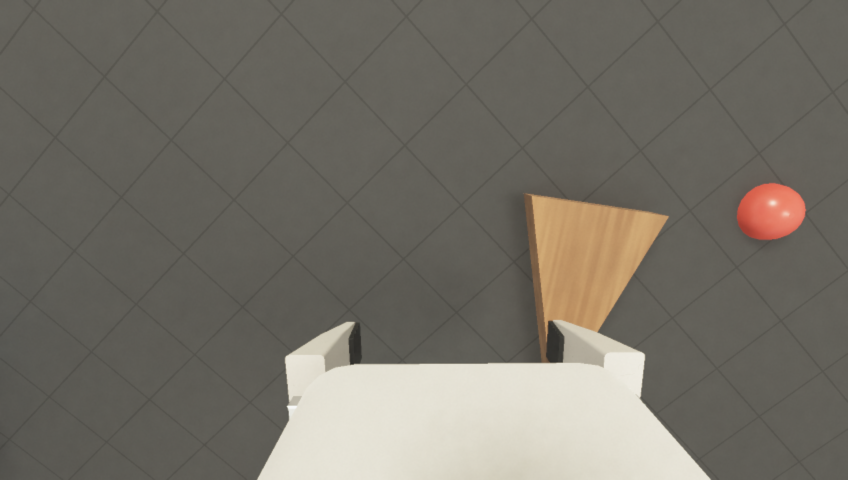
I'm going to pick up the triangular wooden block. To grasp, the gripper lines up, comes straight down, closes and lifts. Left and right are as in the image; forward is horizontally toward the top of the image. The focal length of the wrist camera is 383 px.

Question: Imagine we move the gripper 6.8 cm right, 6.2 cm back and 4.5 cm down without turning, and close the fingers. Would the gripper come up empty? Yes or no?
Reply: No

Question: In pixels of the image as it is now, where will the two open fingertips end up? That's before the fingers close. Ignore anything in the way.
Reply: (493, 401) and (633, 401)
